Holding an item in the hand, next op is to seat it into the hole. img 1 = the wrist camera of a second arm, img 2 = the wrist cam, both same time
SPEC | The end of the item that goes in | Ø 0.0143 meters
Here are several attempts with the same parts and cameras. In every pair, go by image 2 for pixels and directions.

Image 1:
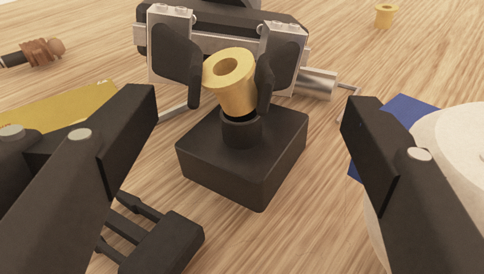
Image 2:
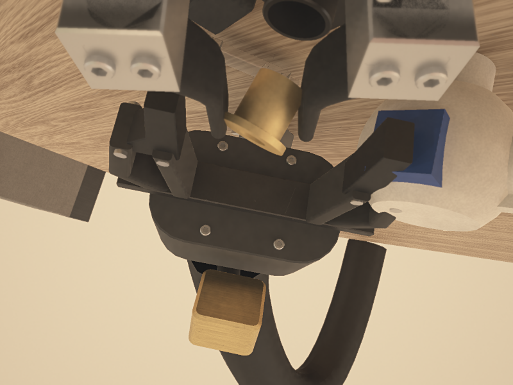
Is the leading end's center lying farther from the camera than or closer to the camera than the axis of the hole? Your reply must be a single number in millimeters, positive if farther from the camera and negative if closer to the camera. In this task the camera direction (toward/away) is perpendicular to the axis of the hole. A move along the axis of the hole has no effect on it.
10
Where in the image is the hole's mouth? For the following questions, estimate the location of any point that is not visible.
(296, 20)
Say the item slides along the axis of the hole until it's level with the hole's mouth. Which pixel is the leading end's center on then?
(293, 43)
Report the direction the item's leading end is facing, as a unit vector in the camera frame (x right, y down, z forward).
[0.50, -0.87, 0.00]

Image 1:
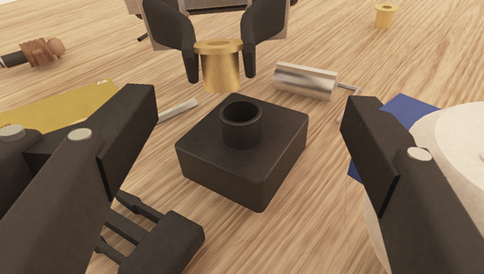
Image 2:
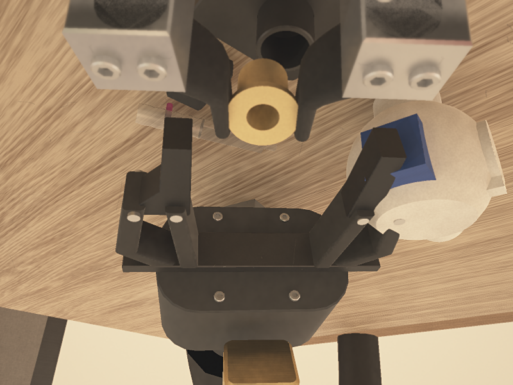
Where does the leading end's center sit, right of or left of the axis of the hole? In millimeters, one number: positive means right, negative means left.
-6
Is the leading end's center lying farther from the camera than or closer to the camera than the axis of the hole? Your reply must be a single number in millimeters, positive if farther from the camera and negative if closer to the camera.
0
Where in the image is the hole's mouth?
(285, 50)
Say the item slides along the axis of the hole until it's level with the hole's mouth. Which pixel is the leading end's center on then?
(264, 49)
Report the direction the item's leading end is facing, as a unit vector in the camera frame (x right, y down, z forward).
[0.01, -0.75, 0.66]

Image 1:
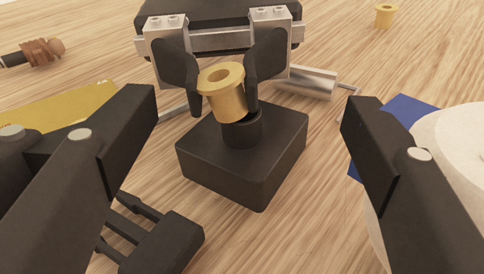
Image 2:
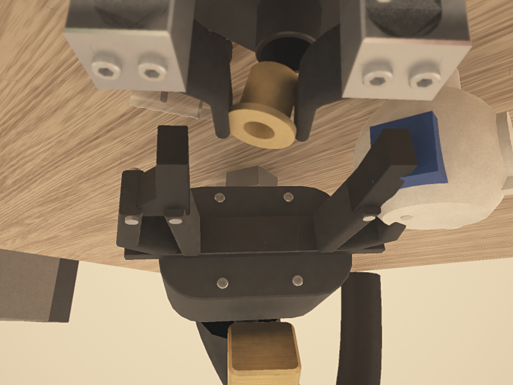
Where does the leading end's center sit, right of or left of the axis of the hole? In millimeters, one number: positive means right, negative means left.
-4
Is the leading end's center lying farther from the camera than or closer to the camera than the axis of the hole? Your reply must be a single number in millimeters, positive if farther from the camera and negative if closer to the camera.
5
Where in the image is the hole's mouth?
(288, 55)
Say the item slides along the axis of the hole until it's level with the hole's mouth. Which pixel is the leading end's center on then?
(274, 66)
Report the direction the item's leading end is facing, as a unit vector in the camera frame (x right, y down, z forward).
[0.26, -0.91, 0.34]

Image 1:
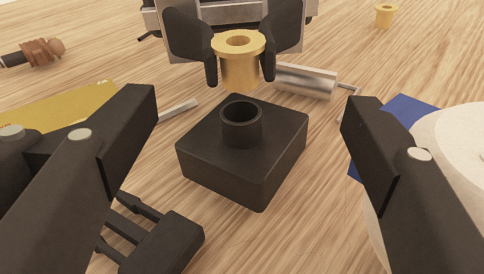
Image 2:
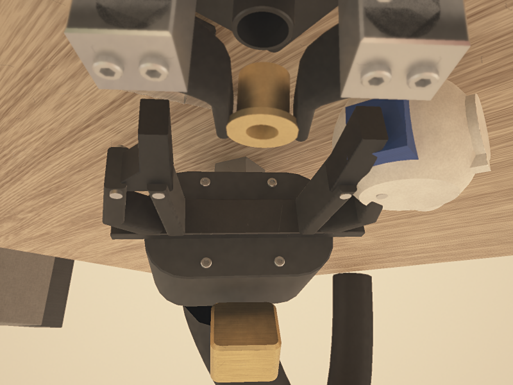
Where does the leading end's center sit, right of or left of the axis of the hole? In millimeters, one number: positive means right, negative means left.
1
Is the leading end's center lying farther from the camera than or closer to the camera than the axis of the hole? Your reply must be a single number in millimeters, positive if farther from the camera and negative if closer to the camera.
1
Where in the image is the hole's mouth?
(262, 30)
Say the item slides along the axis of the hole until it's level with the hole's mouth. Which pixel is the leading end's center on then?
(266, 34)
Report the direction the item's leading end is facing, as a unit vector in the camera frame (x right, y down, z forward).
[0.04, -0.95, 0.32]

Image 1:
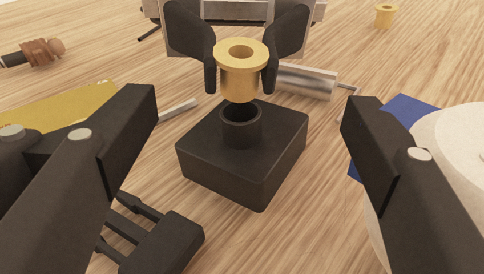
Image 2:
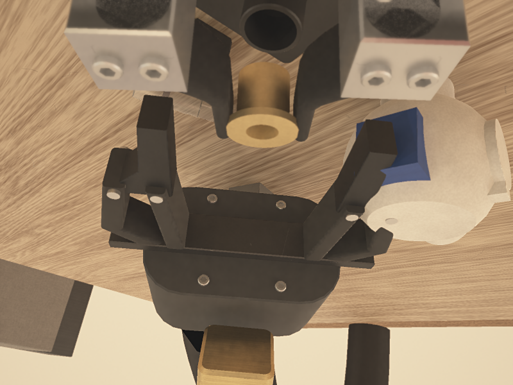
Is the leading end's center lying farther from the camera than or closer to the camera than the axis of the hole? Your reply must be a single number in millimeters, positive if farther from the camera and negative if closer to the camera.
4
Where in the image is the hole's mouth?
(270, 31)
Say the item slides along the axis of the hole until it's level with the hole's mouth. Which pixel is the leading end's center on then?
(270, 42)
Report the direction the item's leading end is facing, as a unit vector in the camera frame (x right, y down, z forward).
[0.04, -0.95, 0.32]
